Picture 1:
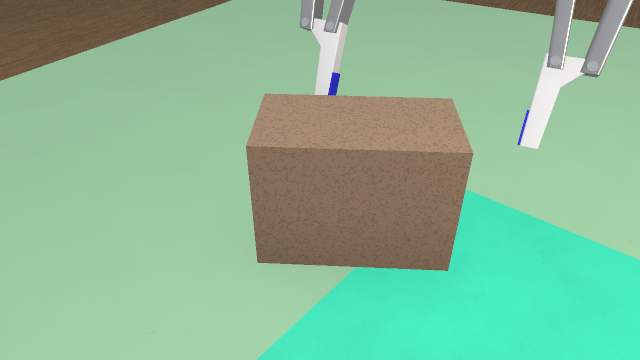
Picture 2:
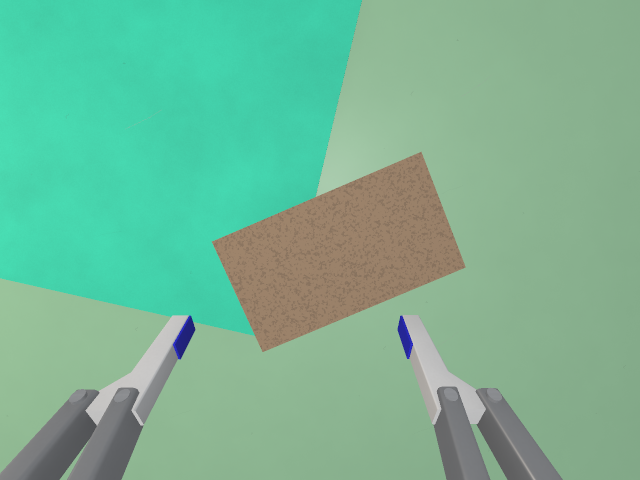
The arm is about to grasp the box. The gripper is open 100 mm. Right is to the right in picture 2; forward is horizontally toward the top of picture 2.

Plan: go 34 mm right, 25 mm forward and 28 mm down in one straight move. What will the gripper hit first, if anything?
The box
